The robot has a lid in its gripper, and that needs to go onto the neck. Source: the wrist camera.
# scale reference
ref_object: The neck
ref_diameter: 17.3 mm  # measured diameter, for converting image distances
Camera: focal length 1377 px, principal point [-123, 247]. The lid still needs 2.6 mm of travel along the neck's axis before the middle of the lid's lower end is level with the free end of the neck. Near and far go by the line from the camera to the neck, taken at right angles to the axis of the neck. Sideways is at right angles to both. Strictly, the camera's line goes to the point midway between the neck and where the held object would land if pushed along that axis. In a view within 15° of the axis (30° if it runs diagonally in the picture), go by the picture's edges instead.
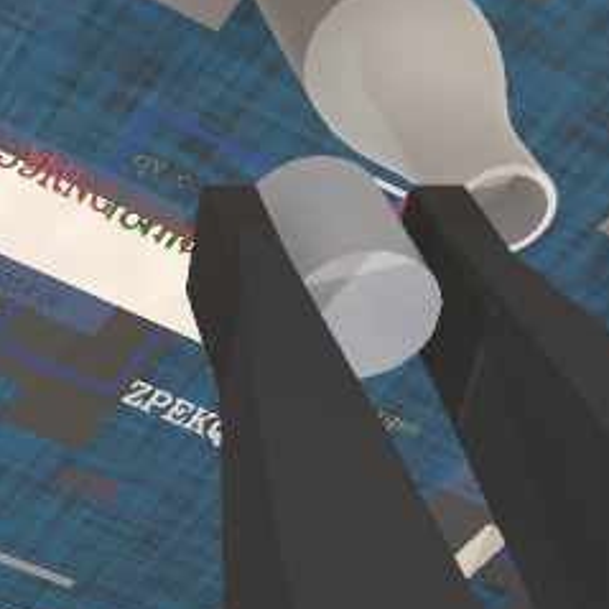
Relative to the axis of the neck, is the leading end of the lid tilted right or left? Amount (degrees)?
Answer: 1° left

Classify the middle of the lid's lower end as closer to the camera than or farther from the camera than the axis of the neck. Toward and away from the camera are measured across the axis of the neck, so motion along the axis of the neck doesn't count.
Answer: closer

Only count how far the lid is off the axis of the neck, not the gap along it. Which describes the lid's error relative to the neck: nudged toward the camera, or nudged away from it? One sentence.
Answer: It's nudged toward the camera.

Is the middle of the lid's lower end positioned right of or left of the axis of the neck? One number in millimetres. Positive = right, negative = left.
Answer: -25.1

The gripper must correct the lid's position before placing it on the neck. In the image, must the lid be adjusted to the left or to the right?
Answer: To the right
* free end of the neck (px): [501, 212]
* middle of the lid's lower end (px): [308, 217]
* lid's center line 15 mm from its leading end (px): [336, 272]
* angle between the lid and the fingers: 1°
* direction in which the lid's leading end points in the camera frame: [-0.01, -0.56, 0.83]
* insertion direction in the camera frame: [0.00, -0.56, 0.83]
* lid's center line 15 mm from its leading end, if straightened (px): [335, 272]
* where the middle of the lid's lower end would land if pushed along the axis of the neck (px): [304, 208]
